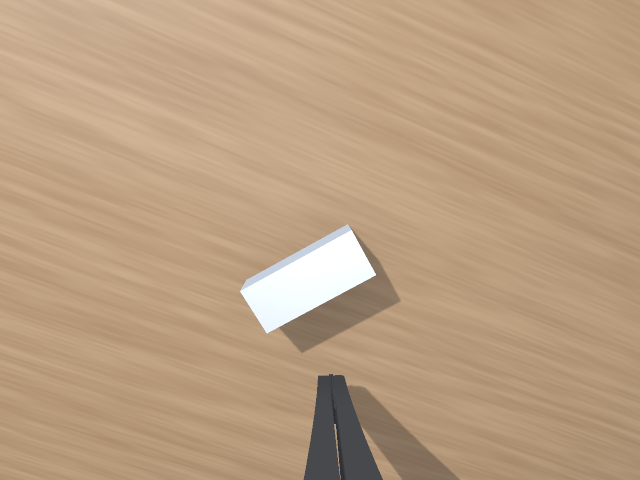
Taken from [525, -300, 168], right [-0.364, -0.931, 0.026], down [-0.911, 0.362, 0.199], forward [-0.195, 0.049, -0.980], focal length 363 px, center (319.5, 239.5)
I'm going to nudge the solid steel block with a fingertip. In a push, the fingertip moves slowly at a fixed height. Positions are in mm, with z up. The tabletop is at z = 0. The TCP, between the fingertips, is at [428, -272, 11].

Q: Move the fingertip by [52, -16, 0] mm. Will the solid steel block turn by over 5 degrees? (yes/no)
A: yes

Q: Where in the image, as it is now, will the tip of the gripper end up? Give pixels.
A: [322, 271]

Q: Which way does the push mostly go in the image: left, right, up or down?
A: up

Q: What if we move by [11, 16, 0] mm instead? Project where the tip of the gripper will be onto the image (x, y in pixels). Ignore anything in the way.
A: [290, 373]

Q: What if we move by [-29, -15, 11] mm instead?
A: [384, 437]
